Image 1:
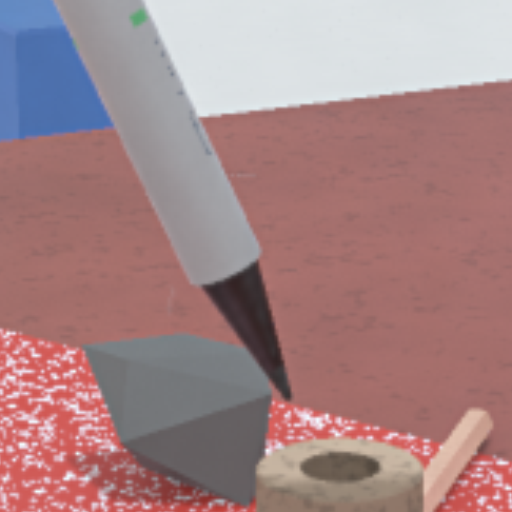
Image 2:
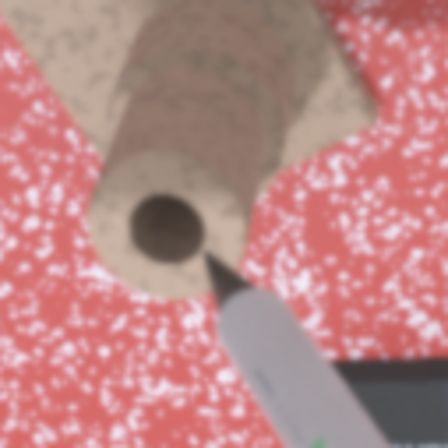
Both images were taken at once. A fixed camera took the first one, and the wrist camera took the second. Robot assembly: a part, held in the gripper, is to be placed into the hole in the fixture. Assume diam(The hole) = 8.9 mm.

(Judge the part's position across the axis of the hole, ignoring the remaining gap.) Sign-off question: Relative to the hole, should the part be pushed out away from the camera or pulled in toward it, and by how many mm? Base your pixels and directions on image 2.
Out away from the camera, 3 mm

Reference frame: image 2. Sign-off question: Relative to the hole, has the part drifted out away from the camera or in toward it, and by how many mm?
In toward the camera, 3 mm

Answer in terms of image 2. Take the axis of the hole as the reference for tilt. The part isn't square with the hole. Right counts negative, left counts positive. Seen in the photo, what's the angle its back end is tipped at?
-23°
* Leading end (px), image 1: (289, 399)
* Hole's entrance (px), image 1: (340, 466)
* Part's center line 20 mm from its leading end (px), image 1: (211, 236)
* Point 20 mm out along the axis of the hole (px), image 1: (341, 291)
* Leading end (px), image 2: (206, 254)
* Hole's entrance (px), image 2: (167, 229)
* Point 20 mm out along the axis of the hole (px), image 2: (141, 316)
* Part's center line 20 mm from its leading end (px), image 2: (264, 340)
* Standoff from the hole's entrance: 0.009 m
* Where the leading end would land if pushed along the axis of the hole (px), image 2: (215, 219)
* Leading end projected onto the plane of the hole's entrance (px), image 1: (289, 473)

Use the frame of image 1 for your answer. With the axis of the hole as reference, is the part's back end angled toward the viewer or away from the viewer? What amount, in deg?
2° toward

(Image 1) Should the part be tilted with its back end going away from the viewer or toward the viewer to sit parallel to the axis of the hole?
Away
